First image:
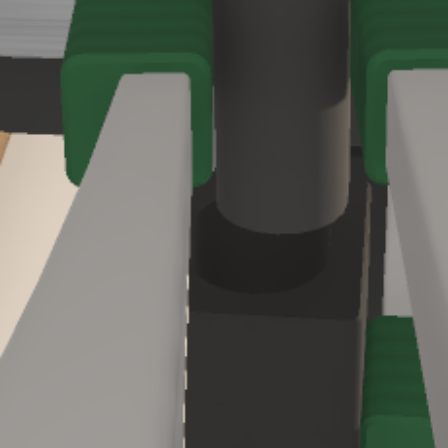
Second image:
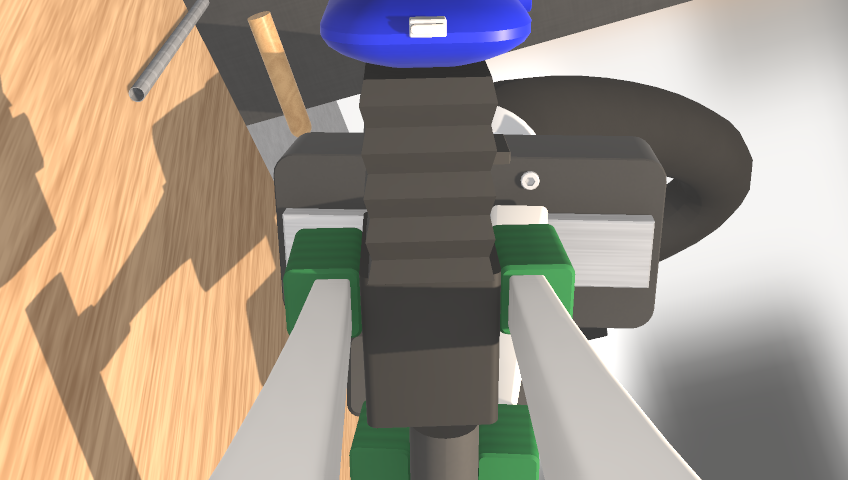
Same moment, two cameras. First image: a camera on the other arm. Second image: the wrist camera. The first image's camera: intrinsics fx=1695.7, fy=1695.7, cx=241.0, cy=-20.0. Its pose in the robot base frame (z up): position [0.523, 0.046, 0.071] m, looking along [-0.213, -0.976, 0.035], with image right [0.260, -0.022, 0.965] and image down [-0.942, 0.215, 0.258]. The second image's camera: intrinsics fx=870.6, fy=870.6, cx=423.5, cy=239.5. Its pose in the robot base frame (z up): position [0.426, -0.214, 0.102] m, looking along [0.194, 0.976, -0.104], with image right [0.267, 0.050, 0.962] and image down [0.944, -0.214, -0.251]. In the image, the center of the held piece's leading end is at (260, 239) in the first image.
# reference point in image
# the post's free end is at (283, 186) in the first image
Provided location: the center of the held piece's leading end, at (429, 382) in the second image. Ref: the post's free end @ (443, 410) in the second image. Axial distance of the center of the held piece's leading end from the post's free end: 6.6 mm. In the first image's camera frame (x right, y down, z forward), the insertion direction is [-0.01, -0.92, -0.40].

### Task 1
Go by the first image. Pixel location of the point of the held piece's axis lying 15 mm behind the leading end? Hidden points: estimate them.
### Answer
(260, 381)
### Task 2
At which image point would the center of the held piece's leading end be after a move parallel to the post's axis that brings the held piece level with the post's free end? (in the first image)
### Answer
(259, 172)
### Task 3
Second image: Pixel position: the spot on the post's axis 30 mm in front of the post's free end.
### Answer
(444, 232)
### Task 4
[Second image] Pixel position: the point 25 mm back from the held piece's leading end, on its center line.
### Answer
(427, 230)
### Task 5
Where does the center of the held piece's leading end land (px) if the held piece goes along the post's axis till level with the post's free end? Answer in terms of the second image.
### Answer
(430, 418)
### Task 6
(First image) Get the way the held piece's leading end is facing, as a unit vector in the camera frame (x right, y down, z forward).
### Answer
[-0.01, -0.91, -0.42]
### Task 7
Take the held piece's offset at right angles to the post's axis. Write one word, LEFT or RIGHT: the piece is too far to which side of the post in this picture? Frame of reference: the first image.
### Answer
LEFT
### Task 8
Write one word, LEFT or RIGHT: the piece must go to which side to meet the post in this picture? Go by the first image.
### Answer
RIGHT
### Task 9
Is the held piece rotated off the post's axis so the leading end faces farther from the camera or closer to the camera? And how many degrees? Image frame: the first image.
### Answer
1.4° closer
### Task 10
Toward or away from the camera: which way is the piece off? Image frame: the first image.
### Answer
Away from the camera
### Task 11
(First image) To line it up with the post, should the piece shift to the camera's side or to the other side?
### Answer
the camera's side
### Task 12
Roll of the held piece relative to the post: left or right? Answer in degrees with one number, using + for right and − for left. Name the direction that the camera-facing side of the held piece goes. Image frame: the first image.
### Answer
-0.5
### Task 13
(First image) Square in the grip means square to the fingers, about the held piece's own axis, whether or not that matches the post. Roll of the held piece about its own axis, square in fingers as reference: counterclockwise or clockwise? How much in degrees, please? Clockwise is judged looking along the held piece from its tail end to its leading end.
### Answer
0.0°
